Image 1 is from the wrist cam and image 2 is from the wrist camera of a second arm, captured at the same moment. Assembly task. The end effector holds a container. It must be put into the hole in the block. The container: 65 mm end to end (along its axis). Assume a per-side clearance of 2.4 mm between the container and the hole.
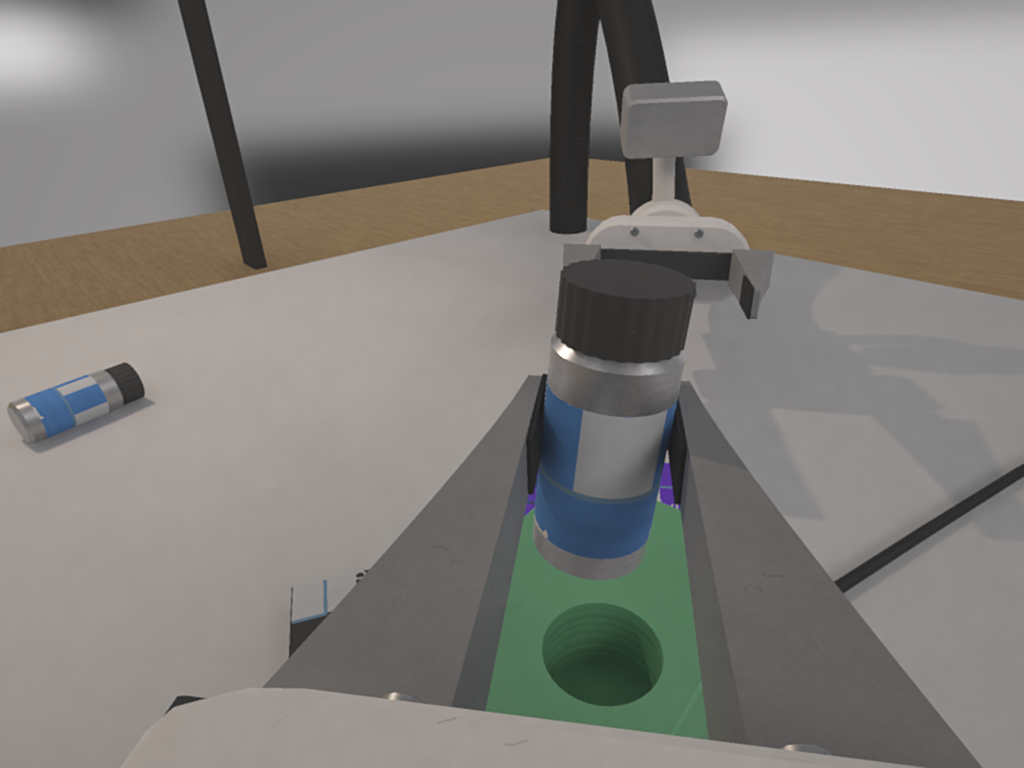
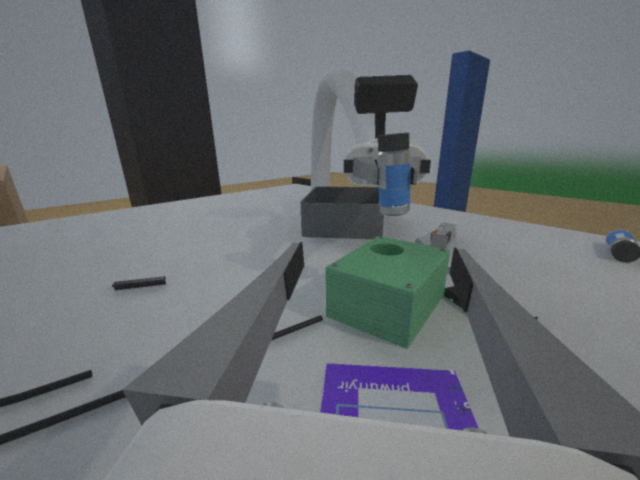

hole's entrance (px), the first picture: (601, 650)
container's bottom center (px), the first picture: (587, 544)
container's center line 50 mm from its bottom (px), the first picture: (616, 351)
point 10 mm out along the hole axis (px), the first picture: (603, 623)
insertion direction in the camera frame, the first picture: [0.04, 0.88, 0.46]
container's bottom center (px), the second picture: (394, 212)
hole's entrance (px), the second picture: (387, 249)
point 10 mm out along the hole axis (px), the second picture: (387, 238)
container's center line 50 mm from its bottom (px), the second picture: (393, 153)
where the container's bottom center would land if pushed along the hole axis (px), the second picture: (391, 249)
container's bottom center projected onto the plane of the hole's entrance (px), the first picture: (585, 646)
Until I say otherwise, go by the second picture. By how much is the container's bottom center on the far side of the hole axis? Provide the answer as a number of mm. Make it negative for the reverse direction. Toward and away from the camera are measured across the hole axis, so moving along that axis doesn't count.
0
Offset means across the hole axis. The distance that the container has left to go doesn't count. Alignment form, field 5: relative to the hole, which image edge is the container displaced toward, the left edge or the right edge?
Right edge
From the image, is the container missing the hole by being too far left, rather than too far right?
No
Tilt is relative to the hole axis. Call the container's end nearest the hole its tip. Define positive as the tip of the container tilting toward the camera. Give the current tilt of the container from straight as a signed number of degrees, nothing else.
-2
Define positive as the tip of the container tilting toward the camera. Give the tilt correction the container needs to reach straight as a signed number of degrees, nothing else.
2
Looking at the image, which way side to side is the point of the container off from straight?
Right
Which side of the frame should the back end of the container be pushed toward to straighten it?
Right
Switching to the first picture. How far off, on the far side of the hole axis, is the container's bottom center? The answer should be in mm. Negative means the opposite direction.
+1
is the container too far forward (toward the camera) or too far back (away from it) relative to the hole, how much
too far back, 1 mm
